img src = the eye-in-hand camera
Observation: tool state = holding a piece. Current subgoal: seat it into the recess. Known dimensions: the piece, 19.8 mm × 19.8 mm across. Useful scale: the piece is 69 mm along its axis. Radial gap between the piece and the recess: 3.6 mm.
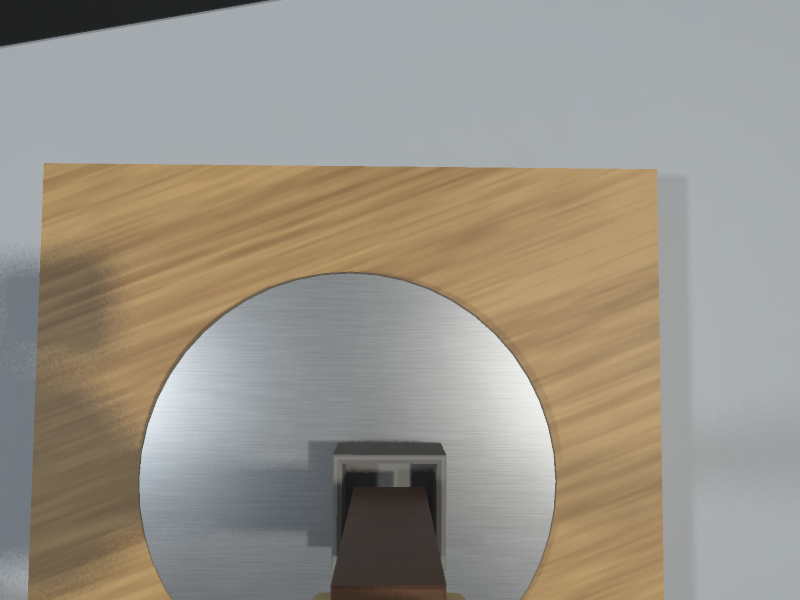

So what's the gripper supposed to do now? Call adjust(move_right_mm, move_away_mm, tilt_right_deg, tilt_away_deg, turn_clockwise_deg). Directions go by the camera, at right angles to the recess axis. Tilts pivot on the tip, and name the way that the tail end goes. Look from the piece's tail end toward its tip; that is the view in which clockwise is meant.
adjust(0.0, -2.1, 0, 0, 0)
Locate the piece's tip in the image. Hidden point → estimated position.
(389, 522)
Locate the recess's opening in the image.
(389, 513)
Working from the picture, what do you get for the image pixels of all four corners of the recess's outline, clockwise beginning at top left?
(341, 464), (437, 464), (436, 561), (340, 561)
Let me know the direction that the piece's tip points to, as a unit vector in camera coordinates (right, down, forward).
[-0.02, 0.05, 1.00]
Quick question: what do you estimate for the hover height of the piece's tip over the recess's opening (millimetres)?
1.5 mm
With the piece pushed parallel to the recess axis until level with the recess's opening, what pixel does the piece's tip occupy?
(389, 520)
